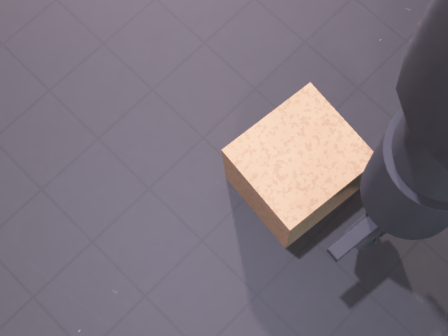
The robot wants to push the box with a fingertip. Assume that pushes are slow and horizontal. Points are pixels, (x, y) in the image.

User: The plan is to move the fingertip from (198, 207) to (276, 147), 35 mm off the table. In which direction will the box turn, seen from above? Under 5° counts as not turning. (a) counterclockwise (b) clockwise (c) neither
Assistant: b
